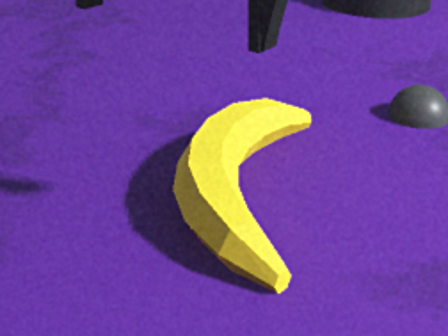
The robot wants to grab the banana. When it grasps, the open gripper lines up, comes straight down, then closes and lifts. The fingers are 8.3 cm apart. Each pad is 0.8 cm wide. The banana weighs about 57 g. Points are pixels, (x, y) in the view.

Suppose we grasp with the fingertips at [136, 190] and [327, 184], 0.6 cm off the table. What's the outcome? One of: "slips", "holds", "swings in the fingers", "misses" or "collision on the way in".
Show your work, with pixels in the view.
Way in: clear.
The fingers overlap it by 1.7 cm from their tips.
Width at the pads: 2.6 cm
Once gripped, the pads press on it head-on.
Weight: about 57 g
Center of mass: [229, 167], 1.5 cm horizontally from the middle of where it's gripped
The pads can hold that.
Answer: holds
